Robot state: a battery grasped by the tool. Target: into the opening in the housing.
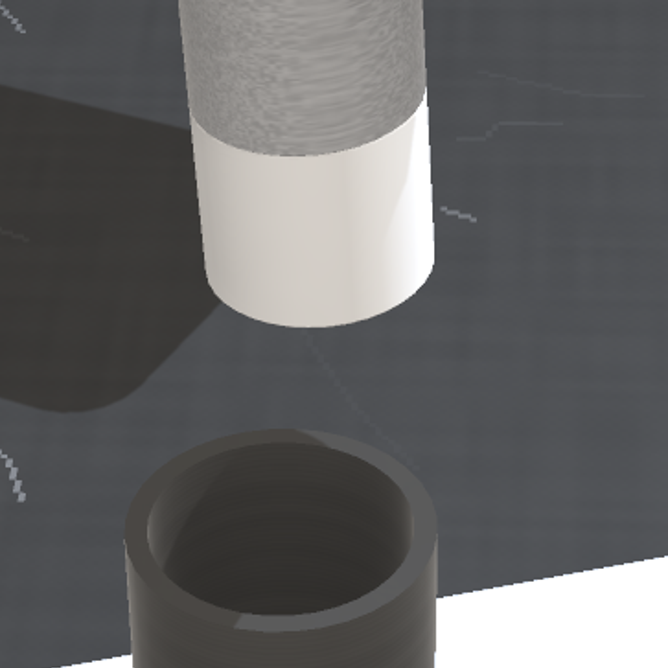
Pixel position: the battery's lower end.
[320, 265]

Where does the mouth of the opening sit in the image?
[280, 526]

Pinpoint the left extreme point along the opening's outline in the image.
[147, 529]

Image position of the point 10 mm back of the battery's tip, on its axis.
[309, 129]

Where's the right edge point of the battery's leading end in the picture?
[434, 257]

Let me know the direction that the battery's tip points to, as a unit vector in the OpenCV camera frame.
[0.11, 0.77, 0.63]

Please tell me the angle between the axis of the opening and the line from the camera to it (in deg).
49.5

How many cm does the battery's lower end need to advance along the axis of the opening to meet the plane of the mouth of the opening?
1.50 cm

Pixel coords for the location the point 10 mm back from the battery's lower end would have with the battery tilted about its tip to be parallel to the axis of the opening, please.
[318, 130]

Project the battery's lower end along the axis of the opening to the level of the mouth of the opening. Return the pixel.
[322, 451]

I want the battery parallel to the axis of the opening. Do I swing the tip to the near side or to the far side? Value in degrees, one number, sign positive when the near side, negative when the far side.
-1.2

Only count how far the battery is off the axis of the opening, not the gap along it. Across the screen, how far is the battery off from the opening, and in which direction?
2.8 mm to the right

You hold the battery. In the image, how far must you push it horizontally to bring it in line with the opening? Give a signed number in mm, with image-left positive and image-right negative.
+2.8 mm

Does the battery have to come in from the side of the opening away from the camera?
Yes

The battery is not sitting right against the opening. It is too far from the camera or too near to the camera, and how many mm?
Too far from the camera, by 7.5 mm.

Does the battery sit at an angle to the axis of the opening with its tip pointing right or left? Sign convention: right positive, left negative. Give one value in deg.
2.8
